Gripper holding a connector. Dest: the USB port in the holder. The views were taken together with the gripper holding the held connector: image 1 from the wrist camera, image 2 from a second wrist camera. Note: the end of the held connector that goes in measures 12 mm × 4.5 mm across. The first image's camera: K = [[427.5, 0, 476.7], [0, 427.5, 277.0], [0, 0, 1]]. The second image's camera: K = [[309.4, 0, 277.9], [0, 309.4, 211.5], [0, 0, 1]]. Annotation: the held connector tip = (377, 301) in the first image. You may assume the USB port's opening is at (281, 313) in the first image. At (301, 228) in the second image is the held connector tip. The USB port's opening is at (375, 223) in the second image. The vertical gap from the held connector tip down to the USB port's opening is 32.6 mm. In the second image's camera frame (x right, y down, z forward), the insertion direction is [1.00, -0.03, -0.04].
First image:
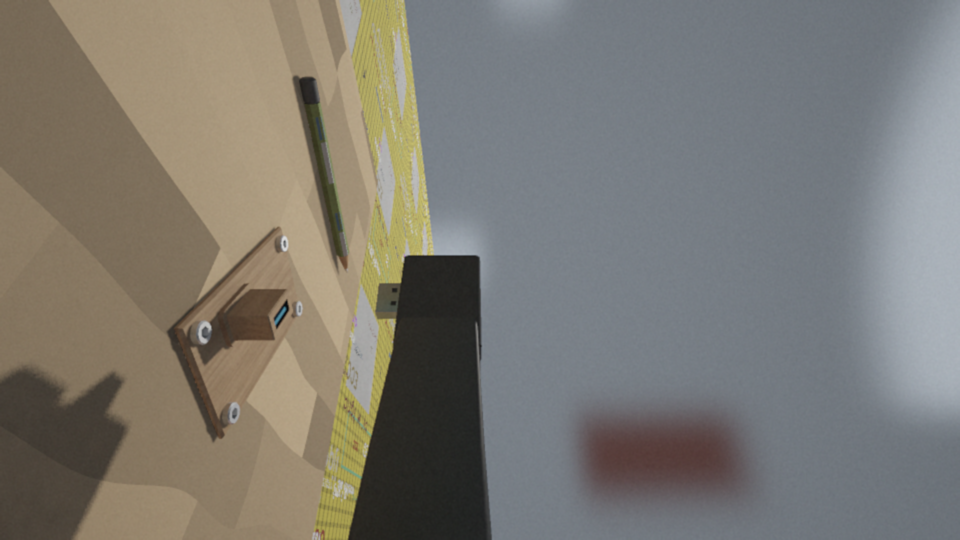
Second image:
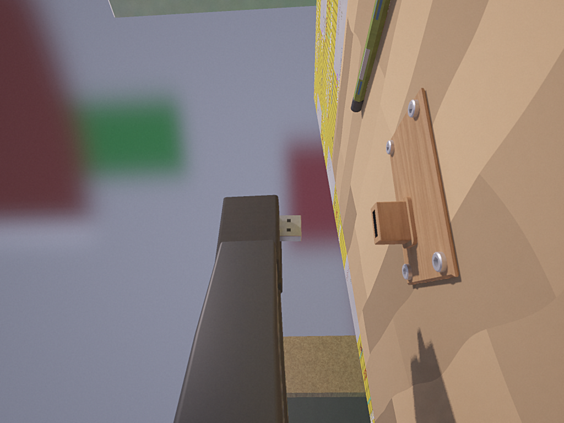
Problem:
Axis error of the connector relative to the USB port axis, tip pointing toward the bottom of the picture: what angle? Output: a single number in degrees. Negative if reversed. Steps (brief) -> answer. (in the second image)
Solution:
Tip at (301, 228)
10 mm back along its center line: (279, 228)
If it were straight, that would be at (279, 228)
The difference has a component of 0.7 px toward the top of the picture
At about 2.16 px/mm, that's 0.7 / 2.16 = 0.3 mm
Its rear end leans asin(0.3 / 10) = 2° that way, so its tip points toward the bottom of the picture
Final answer: 2
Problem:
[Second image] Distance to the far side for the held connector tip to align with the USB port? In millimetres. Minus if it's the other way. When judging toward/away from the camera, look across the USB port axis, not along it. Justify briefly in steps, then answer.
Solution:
The second image: tip at (301, 228), USB port at (375, 223)
The first image: tip at (377, 301), USB port at (281, 313)
Let g be the gap along the axis, d the offset away from the second image's camera, and s the offset downward in the second image
s ≈ 1.0 mm
In the second image it looks 32.7 mm out along the axis: 0.97 g + 0.26 d = 32.7
In the first image it looks -4.0 mm across the axis (down is positive): -0.94 d + 0.33 s = -4.0
Solving: g = 32.5 mm, d = 4.6 mm
Final answer: -4.6
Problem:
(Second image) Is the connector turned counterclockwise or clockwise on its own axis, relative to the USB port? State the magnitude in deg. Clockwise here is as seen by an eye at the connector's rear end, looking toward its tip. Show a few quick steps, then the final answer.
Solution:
Across its tip, its midline runs from (300, 217) to (301, 238)
Matched to the USB port, that would run from (301, 215) to (301, 240)
So it's rolled about 22° counterclockwise
Final answer: 22 deg counterclockwise
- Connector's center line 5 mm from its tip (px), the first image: (392, 300)
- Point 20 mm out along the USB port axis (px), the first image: (341, 313)
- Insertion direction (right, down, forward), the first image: [-1.00, 0.00, -0.03]
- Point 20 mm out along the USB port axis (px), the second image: (329, 225)
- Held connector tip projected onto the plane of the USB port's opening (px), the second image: (372, 226)
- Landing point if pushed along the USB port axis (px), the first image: (279, 301)
